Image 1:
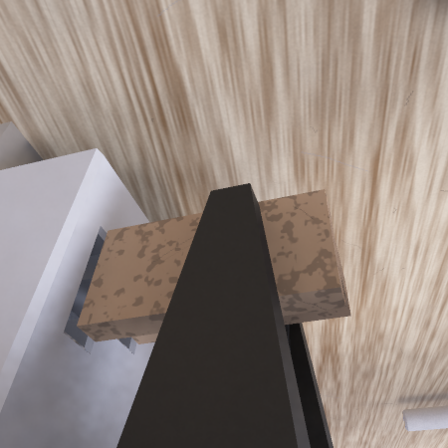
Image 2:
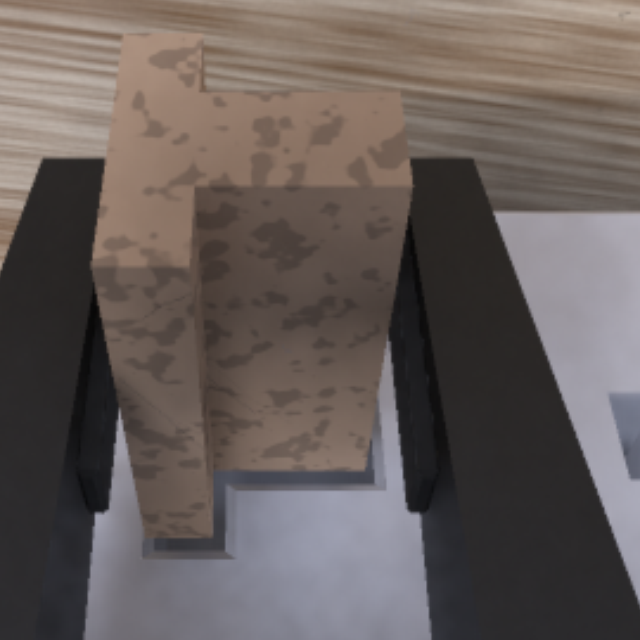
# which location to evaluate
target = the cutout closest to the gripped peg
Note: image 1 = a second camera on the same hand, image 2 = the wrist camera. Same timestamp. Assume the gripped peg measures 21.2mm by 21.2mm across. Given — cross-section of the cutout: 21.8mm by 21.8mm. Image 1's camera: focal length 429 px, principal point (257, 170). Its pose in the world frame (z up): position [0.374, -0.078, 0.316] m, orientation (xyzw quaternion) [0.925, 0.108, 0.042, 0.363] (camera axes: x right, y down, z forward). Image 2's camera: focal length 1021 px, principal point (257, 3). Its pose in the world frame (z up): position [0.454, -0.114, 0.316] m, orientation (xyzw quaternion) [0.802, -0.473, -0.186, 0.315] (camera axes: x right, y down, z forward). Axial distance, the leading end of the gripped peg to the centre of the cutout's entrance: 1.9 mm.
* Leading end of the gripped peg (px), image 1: (120, 301)
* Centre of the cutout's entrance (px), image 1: (114, 304)
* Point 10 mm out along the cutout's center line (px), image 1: (157, 297)
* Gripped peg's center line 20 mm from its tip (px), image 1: (211, 287)
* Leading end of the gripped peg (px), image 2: (257, 427)
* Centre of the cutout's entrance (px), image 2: (266, 434)
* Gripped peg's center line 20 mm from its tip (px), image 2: (257, 325)
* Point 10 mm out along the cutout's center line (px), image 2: (267, 388)
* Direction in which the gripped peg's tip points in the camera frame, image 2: [0.00, 0.73, 0.68]
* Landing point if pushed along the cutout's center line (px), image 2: (257, 435)
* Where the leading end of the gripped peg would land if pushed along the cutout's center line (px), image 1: (111, 303)
